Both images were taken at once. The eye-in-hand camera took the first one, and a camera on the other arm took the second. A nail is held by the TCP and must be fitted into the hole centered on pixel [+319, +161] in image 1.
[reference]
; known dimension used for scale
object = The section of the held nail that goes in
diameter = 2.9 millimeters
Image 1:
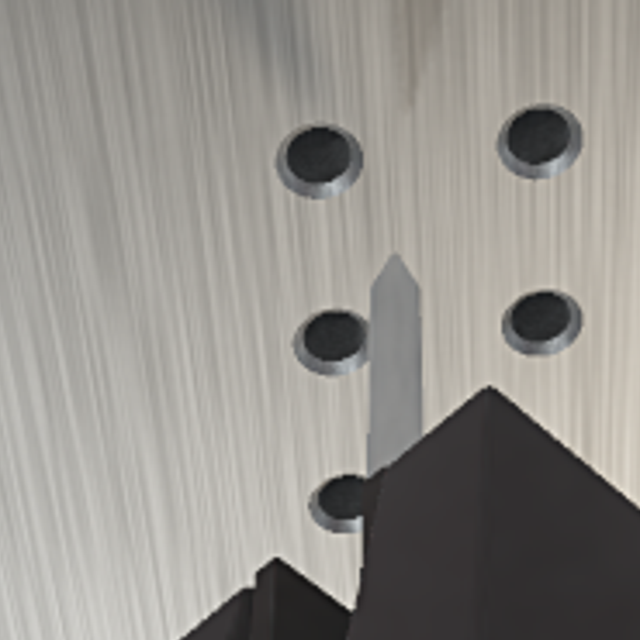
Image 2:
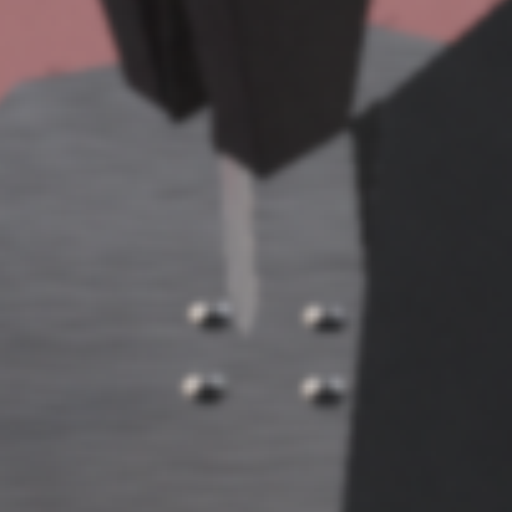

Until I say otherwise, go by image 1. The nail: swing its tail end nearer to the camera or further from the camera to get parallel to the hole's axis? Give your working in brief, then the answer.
If it were straight, the nail would be seen about 33° from end-on
It's seen about 30° from end-on
Its tail end leans 33 - 30 = 3° nearer to the camera, so its tip points further from the camera
Answer: Further

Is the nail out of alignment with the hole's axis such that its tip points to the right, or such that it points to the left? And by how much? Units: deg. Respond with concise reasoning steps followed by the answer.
Tip at [394, 256]
10 mm back along its center line: [395, 347]
If it were straight, that would be at [411, 354]
The difference has a component of 15.4 px to the left
At about 18.41 px/mm, that's 15.4 / 18.41 = 0.8 mm
Its tail end leans asin(0.8 / 10) = 5° that way, so its tip points to the right
Answer: Right, 5°

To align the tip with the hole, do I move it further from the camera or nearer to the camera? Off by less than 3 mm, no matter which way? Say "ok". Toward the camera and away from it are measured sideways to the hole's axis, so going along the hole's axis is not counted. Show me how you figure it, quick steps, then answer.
Image 1: tip at [394, 256], hole at [319, 161]
Image 2: tip at [245, 334], hole at [207, 389]
Let g be the gap along the axis, d the offset away from image 1's camera, and s the offset to the right in image 1
s ≈ 3.5 mm
In image 1 it looks 6.0 mm out along the axis: 0.5 g + 0.87 d - 0.02 s = 6.0
In image 2 it looks 6.0 mm out along the axis: 0.78 g + 0.01 d + 0.63 s = 6.0
Solving: g = 4.8 mm, d = 4.2 mm
Answer: Nearer
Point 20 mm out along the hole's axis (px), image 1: [344, 355]
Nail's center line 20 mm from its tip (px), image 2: [236, 193]
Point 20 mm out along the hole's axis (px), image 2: [207, 241]
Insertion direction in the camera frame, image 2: [-0.01, 0.83, 0.56]
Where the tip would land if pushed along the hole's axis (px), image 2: [245, 368]
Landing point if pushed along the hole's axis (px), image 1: [387, 213]
